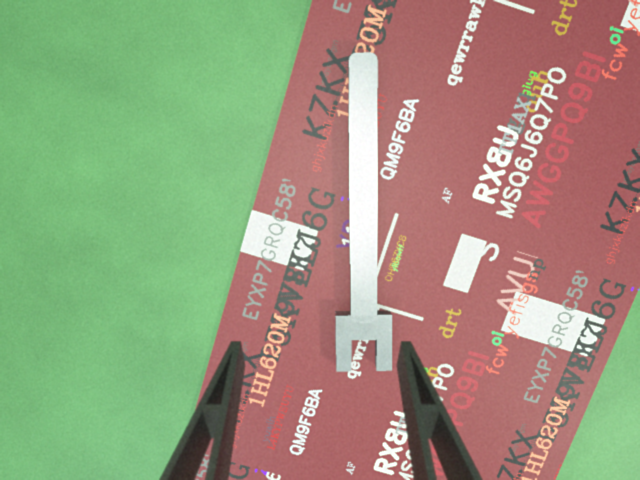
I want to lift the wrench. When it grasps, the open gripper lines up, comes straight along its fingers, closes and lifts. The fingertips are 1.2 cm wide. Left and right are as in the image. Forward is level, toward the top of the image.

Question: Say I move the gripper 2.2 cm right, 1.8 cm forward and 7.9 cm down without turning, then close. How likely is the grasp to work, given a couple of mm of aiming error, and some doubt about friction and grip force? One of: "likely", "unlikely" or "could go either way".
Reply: unlikely
